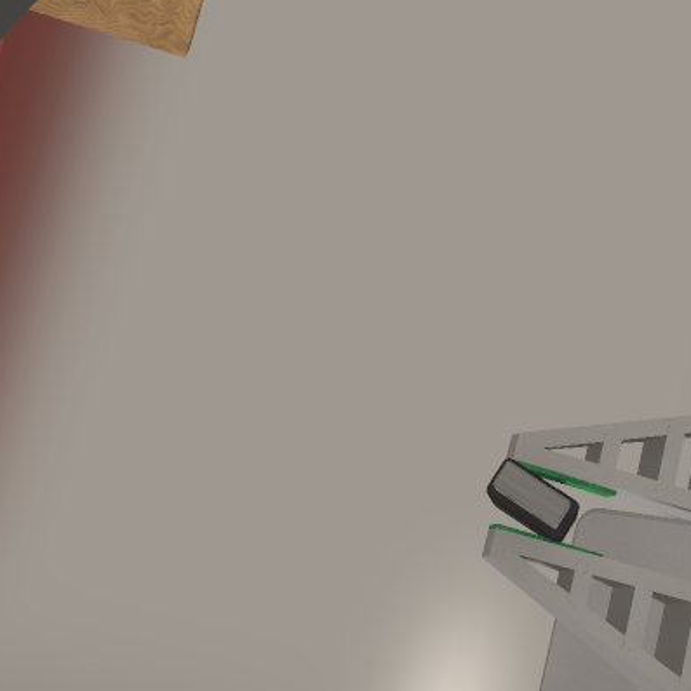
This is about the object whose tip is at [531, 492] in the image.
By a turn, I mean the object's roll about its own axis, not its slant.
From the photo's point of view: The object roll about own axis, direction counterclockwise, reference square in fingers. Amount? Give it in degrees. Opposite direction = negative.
-20

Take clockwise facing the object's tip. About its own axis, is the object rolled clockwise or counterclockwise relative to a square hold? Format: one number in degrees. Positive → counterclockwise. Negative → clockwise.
-20
